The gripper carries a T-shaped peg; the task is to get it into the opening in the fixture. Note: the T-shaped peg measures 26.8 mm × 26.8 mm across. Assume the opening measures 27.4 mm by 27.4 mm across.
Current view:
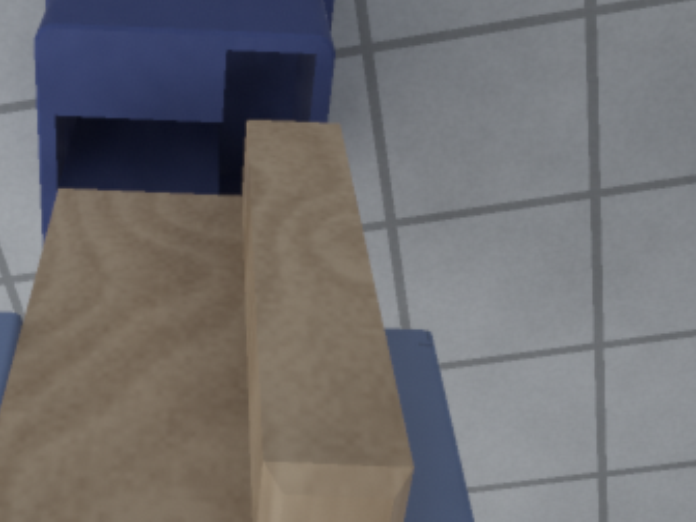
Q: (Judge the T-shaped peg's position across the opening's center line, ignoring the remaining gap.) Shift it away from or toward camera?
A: Toward
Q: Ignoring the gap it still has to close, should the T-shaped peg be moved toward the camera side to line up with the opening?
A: Yes
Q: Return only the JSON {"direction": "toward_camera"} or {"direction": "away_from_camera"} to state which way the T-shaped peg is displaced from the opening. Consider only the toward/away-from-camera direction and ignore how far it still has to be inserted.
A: {"direction": "away_from_camera"}
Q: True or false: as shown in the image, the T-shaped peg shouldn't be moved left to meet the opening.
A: False
